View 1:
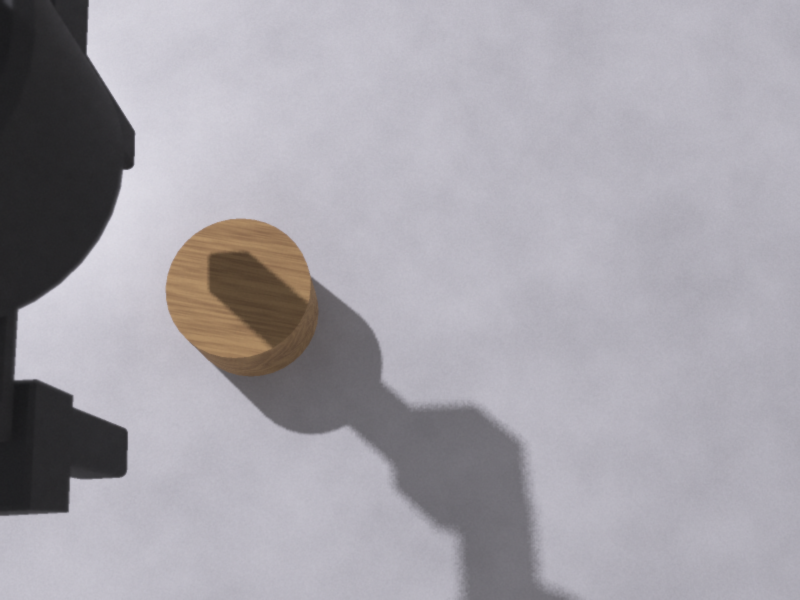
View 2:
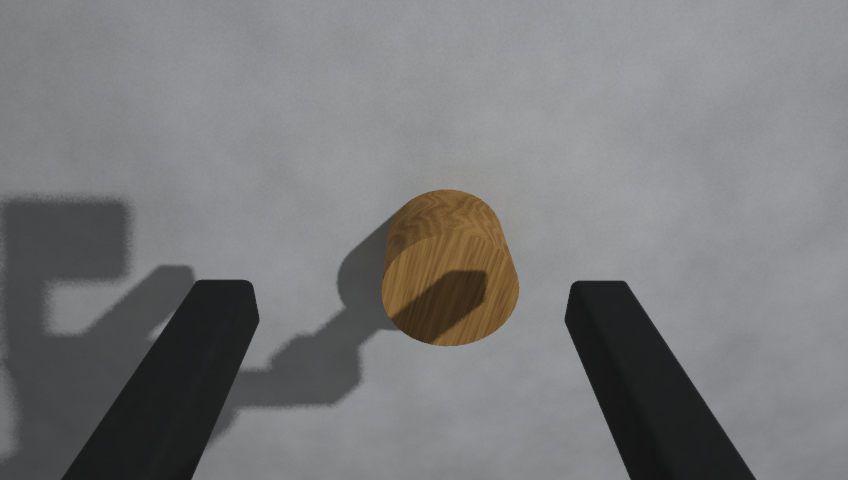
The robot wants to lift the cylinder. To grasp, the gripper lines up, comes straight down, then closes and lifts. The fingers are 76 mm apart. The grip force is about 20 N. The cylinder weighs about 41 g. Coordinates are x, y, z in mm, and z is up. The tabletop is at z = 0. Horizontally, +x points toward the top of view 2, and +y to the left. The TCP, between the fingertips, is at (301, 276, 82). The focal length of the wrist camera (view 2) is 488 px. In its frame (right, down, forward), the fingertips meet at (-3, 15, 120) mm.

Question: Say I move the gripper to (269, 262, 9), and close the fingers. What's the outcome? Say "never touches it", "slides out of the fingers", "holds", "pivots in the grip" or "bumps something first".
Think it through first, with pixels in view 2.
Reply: Open fingertips: (356, 256) and (542, 257)
Their height above the table: 9 mm
Way in: clear.
The fingers overlap it by 28 mm from their tips.
Width at the pads: 48 mm
Once gripped, the pads press on it head-on.
Weight: about 41 g
Center of mass: (447, 266), 2 mm horizontally from the middle of where it's gripped
The pads can hold that.
Answer: holds

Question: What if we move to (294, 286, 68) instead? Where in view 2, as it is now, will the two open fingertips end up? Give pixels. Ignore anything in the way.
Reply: (239, 293) and (514, 294)

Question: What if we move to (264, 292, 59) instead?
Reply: (245, 353) and (482, 352)
